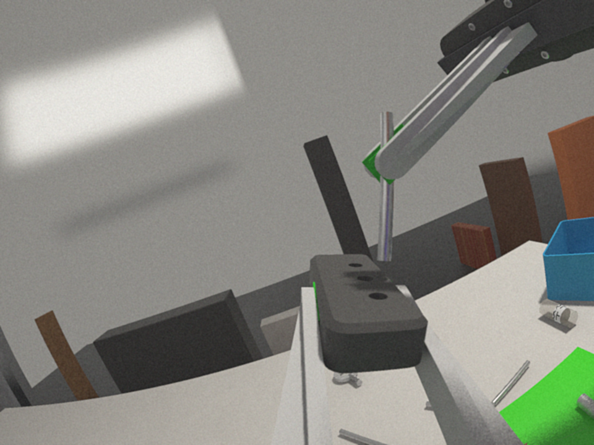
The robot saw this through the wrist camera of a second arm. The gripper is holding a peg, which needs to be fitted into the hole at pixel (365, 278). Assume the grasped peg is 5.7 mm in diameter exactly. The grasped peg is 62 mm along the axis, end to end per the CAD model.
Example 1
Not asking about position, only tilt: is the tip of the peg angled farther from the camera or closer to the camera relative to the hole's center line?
closer
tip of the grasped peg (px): [384, 260]
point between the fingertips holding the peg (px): [375, 173]
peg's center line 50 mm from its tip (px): [387, 140]
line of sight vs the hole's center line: 72°
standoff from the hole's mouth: 7.4 mm
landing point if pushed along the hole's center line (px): [382, 277]
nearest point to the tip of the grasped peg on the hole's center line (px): [366, 260]
